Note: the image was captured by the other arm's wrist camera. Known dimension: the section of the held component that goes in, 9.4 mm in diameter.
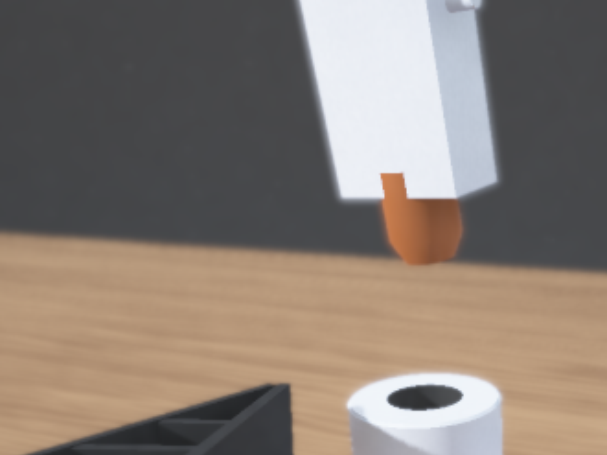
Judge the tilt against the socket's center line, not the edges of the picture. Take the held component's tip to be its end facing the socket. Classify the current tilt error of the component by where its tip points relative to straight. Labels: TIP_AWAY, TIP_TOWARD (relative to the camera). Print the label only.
TIP_AWAY

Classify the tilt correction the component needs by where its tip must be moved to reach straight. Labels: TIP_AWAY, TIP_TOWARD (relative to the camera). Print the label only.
TIP_TOWARD

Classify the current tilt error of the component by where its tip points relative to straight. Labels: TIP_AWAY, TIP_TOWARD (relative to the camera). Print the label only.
TIP_AWAY

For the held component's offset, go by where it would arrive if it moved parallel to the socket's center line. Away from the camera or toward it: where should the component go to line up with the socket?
Away from it

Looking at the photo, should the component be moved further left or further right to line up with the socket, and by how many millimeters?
Further left, 1.7 mm

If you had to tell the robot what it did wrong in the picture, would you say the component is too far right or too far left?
I'd say it's too far right.

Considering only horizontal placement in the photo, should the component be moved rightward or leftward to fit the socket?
It should be moved leftward.

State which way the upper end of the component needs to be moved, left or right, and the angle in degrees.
Right, 7 degrees

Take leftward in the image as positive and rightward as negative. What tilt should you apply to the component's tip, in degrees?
7°

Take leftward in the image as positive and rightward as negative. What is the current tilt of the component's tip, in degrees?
-7°
